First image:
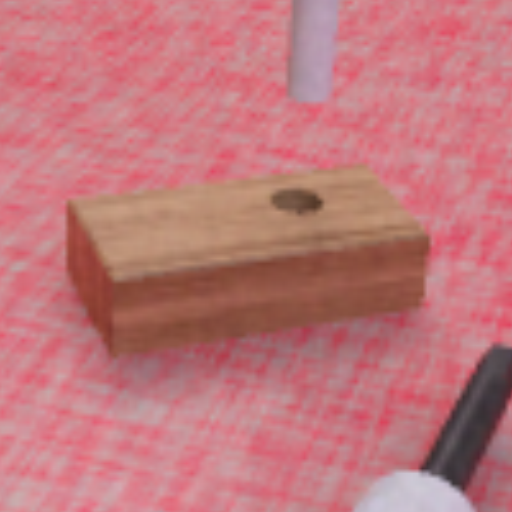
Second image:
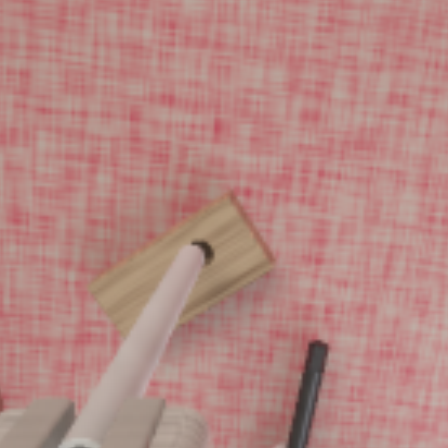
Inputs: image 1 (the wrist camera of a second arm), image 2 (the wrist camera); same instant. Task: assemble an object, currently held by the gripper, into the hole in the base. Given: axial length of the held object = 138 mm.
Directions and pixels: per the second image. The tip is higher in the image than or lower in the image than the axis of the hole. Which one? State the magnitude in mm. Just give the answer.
3.9 mm higher
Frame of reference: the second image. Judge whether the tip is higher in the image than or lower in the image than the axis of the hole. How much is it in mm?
3.9 mm higher
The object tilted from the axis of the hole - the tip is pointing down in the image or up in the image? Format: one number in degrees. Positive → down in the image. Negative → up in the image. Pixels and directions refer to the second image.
0
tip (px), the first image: (308, 93)
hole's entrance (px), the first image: (296, 200)
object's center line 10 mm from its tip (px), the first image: (312, 44)
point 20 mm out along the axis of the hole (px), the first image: (304, 105)
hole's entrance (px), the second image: (199, 254)
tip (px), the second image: (191, 257)
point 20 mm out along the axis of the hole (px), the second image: (192, 268)
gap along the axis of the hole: 20.8 mm
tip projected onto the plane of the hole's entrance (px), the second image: (198, 243)
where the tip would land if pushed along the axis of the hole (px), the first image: (300, 191)
